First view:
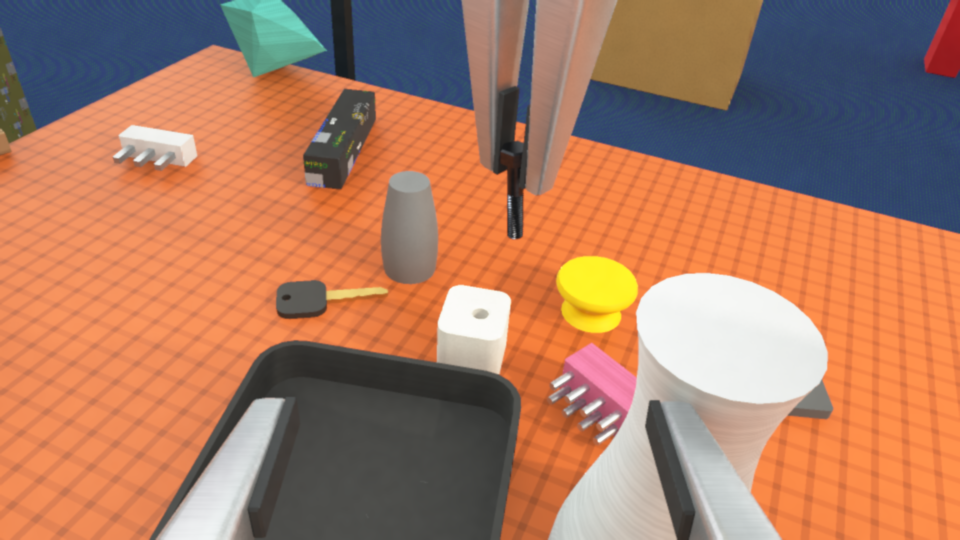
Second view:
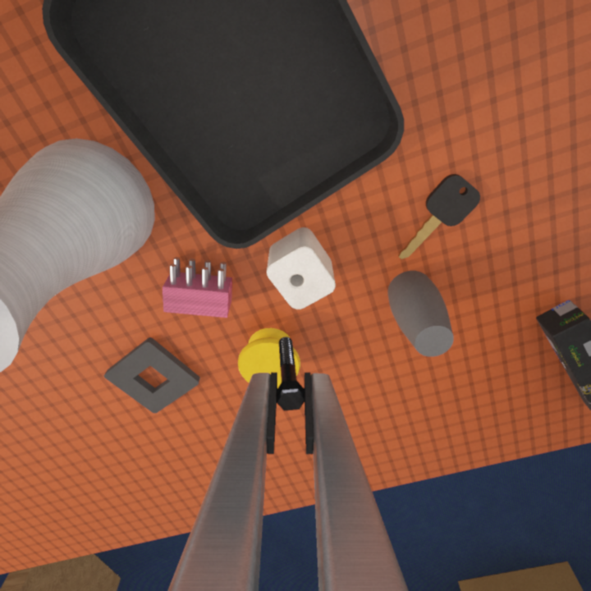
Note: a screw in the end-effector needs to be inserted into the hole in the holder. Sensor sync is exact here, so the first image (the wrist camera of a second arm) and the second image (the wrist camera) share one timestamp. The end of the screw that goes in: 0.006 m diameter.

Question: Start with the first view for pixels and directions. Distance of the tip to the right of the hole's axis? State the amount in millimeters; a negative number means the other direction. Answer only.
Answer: 10.3
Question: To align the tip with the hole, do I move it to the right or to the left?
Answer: left
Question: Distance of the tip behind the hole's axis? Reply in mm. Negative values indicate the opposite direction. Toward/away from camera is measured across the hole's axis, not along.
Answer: 4.6
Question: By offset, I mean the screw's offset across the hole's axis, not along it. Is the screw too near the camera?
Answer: No
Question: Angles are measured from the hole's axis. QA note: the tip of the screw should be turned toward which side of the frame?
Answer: Left
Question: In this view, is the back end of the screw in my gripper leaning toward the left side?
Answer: Yes
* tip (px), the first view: (515, 235)
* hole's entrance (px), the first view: (480, 312)
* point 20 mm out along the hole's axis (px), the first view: (483, 272)
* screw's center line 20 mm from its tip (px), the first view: (515, 188)
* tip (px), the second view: (285, 342)
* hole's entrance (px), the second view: (297, 281)
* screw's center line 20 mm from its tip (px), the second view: (288, 372)
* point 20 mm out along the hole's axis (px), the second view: (297, 303)
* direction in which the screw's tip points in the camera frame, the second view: [-0.07, -0.47, 0.88]
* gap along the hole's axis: 34.9 mm
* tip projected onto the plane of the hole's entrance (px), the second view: (286, 299)
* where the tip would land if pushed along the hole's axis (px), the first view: (507, 307)
